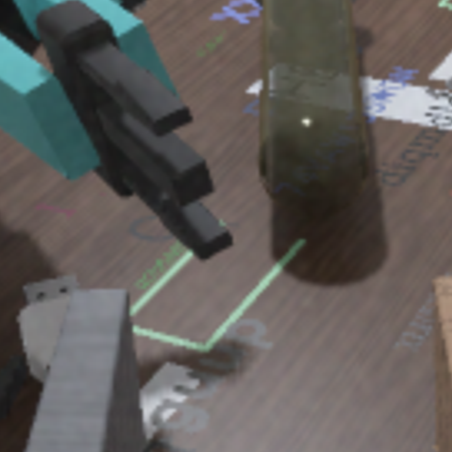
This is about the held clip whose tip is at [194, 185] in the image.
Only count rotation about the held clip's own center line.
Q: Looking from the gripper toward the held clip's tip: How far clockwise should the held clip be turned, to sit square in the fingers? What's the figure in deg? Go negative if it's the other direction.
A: 6
